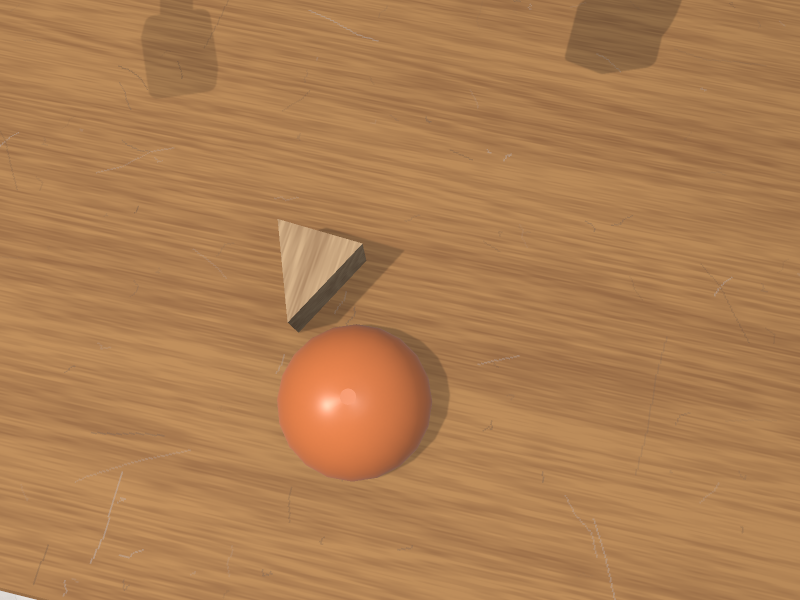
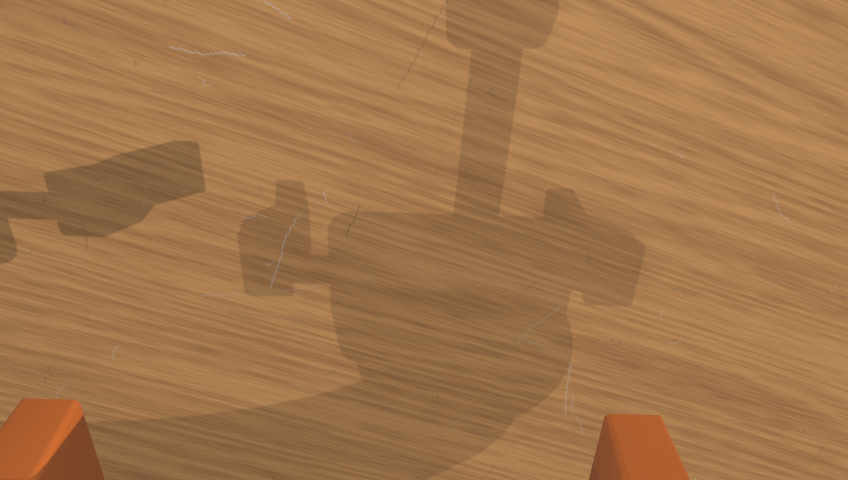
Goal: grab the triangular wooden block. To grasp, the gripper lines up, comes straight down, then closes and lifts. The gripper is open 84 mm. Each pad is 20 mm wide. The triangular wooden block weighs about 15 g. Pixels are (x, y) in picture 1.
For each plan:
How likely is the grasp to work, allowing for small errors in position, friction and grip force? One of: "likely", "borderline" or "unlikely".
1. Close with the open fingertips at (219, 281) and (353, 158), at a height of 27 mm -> borderline
